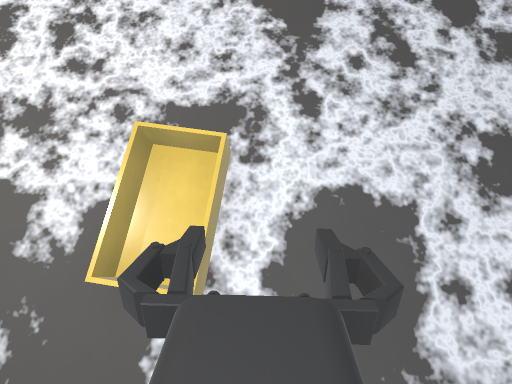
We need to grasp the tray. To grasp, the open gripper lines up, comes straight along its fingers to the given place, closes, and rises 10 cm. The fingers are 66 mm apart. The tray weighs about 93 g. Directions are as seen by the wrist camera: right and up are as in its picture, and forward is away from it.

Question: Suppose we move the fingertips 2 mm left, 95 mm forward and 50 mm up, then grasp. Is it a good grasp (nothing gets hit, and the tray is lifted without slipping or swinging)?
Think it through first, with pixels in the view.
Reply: Open fingertips: [221, 168] and [291, 169]
Their height above the table: 22 mm
Way in: a finger hits the tray at [210, 187].
Answer: No

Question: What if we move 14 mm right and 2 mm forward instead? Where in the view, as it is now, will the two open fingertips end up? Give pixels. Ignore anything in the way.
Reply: [228, 236] and [337, 239]

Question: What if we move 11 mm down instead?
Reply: [205, 256] and [315, 259]
